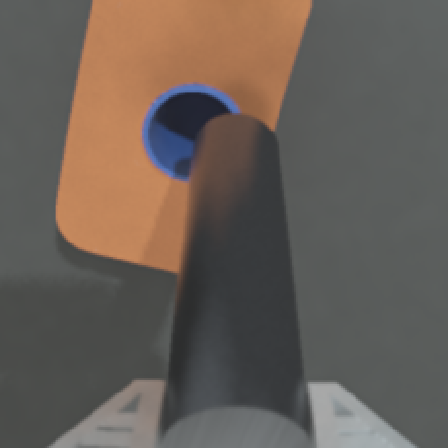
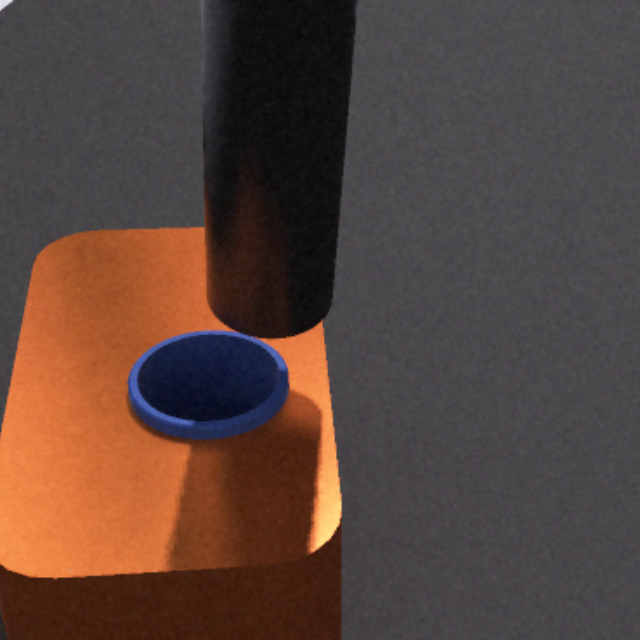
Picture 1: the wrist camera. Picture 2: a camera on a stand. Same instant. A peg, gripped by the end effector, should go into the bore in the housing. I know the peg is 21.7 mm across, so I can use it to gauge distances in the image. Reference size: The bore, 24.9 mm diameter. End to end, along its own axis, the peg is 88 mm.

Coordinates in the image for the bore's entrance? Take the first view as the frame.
(193, 135)
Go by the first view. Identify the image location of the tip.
(235, 152)
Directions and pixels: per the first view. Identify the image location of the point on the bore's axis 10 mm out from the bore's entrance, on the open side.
(190, 146)
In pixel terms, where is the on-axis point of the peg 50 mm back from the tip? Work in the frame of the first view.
(235, 281)
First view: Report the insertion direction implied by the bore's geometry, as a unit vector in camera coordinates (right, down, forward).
[0.01, -0.50, 0.87]
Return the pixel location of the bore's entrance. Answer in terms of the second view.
(208, 375)
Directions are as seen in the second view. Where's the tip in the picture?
(269, 293)
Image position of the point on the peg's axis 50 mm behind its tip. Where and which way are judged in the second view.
(278, 44)
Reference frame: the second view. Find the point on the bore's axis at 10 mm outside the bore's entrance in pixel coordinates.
(204, 330)
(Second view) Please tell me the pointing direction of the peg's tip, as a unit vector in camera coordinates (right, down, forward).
[-0.12, 0.64, 0.76]
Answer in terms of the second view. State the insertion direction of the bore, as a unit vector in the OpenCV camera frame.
[-0.05, 0.77, 0.64]
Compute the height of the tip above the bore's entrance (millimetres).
15.2 mm
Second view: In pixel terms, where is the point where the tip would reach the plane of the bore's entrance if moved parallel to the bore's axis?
(272, 363)
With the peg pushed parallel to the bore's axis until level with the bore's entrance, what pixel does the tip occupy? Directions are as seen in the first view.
(236, 135)
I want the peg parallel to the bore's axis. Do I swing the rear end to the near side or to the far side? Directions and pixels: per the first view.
near side
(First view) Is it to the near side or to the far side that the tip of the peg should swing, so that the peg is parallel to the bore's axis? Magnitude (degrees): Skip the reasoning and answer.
far side, 11 degrees
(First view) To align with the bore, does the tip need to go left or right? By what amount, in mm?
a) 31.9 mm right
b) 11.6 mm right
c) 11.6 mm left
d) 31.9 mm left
c
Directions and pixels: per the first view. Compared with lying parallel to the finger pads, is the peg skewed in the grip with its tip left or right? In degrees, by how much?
0 degrees
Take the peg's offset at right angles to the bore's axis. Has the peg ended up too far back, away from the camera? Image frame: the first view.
No
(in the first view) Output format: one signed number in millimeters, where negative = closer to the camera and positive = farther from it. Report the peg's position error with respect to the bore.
-1.5
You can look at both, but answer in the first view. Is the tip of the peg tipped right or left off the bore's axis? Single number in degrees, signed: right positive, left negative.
-2
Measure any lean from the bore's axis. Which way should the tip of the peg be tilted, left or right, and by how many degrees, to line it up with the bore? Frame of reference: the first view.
Right, 2 degrees
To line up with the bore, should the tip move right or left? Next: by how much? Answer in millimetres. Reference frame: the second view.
left, 11.4 mm
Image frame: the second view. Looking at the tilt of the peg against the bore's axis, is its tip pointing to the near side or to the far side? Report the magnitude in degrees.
far side, 11 degrees
